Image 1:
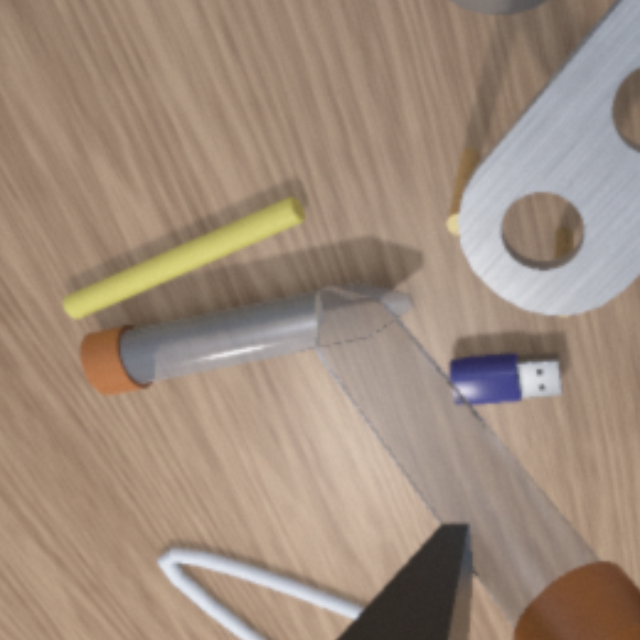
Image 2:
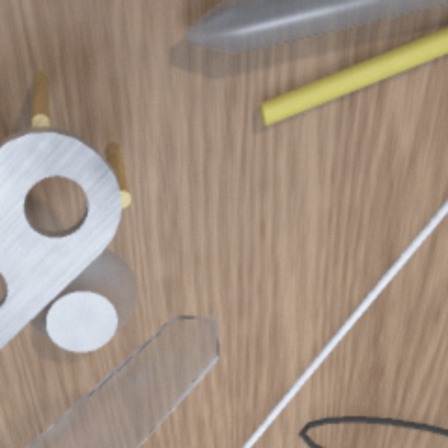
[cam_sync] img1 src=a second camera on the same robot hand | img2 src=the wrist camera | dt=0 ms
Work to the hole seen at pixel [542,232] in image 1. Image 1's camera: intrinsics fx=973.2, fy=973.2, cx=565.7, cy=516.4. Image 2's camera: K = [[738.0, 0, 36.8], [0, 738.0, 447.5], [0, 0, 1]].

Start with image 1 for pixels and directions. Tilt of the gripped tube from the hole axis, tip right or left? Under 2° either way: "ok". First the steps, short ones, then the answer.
Tip at (326, 295)
50 mm back along its center line: (458, 466)
If it were straight, that would be at (261, 475)
The difference has a component of 189.9 px right
At about 6.93 px/mm, that's 189.9 / 6.93 = 27.4 mm
Its tail end leans asin(27.4 / 50) = 33° that way, so its tip points left
Answer: Left
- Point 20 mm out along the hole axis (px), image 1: (540, 277)
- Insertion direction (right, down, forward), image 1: [0.00, -0.68, 0.73]
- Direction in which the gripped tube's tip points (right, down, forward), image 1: [-0.54, -0.64, 0.55]
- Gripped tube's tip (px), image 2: (210, 323)
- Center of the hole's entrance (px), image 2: (56, 207)
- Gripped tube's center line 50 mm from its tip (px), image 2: (116, 417)
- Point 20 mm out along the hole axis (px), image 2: (57, 241)
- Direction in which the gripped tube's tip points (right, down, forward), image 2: [0.54, -0.49, 0.68]
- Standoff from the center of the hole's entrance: 44.1 mm
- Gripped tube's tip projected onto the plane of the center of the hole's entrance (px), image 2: (185, 239)
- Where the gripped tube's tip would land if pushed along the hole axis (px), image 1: (364, 190)

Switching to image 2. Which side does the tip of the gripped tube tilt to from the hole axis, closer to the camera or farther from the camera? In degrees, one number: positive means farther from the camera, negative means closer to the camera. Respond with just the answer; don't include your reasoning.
15

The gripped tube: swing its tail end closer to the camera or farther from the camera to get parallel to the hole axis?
Farther
